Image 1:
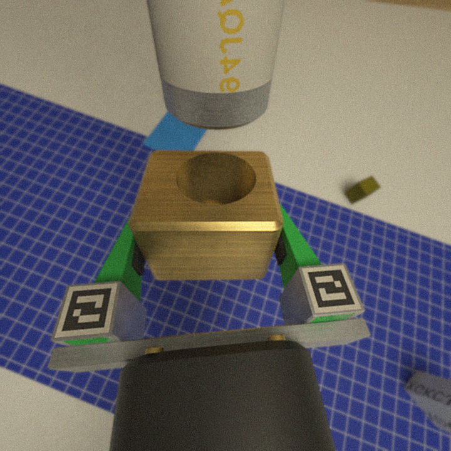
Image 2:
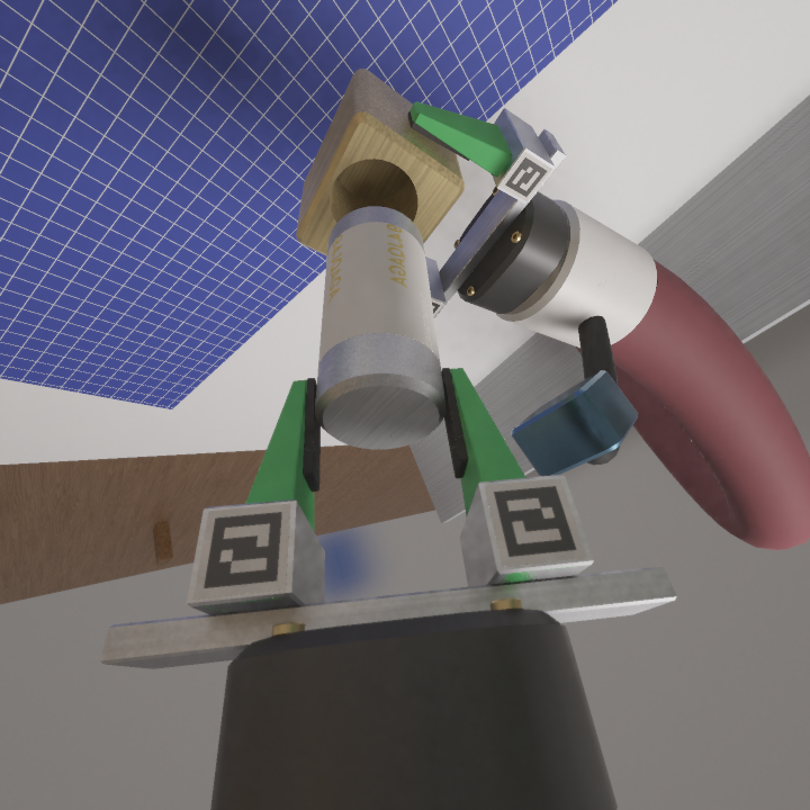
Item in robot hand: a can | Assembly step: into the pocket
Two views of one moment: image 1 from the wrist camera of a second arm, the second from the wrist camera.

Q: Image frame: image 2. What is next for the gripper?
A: It's lined up and straight, so slide it straight in.
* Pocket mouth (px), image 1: [216, 175]
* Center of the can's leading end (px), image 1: [216, 106]
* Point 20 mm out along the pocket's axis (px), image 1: [215, 132]
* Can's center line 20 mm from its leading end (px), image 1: [216, 30]
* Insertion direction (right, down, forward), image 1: [-0.02, 0.62, 0.78]
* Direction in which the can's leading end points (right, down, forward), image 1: [-0.02, 0.63, 0.78]
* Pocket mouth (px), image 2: [374, 205]
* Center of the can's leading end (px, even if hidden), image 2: [376, 248]
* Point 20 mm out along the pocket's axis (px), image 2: [375, 234]
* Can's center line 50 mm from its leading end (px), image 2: [379, 354]
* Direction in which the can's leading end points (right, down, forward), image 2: [-0.06, -0.82, 0.57]
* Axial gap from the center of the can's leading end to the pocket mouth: 29.1 mm
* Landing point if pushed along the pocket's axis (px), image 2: [374, 203]
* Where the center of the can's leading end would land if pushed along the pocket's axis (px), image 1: [217, 175]
